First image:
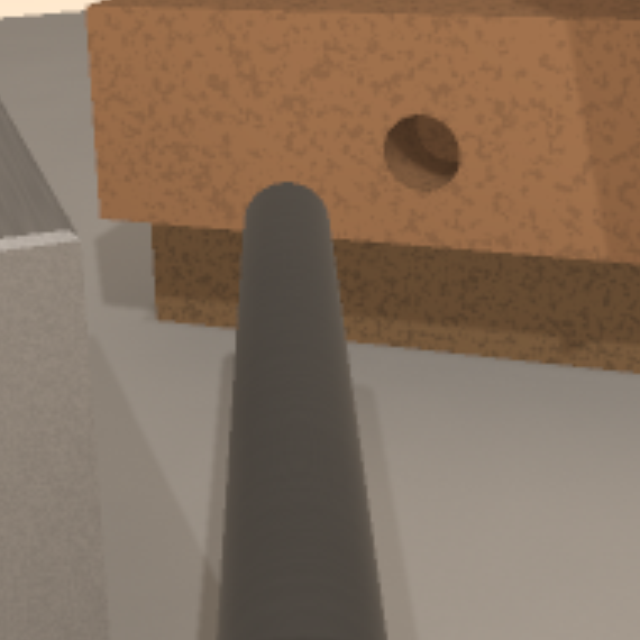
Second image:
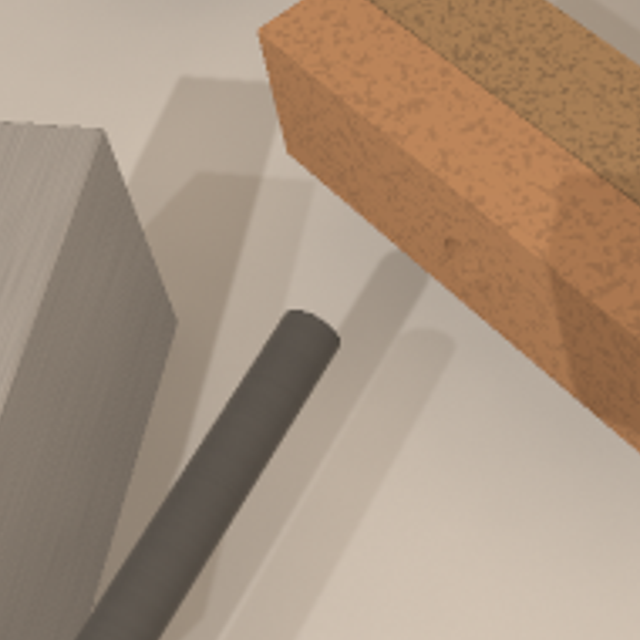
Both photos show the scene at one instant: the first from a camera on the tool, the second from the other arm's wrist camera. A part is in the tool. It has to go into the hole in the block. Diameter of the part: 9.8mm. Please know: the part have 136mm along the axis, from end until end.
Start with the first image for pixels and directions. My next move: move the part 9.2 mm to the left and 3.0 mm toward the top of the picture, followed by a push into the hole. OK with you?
Not yet. That move goes the wrong way. Swing the part's back end 22° to the left, pivoting on its tip. Shift the part 9.2 mm to the right and 3.0 mm toward the top of the picture. Then guide it straight in.
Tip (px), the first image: x=286, y=223
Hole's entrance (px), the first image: x=421, y=153
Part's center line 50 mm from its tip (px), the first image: x=293, y=404
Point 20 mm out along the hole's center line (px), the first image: x=373, y=197
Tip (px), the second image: x=312, y=330
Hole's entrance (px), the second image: x=466, y=264
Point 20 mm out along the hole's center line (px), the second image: x=367, y=342
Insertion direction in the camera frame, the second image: [0.72, -0.58, 0.37]
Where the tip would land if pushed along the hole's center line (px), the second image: x=427, y=241
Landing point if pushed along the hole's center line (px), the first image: x=352, y=169
